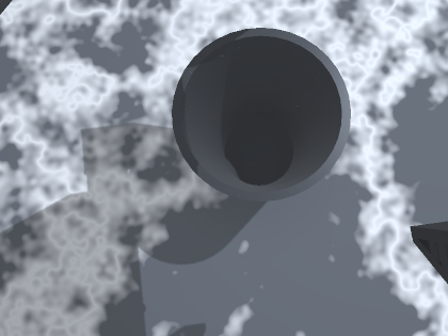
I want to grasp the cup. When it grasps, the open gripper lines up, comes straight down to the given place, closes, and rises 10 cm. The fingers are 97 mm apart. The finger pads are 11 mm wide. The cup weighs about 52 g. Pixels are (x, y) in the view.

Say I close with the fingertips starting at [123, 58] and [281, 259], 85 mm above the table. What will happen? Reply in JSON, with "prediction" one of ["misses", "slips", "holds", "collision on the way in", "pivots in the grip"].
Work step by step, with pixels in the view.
Way in: clear.
Between the pads: nothing. They close 3 mm short of it.
Answer: {"prediction": "misses"}
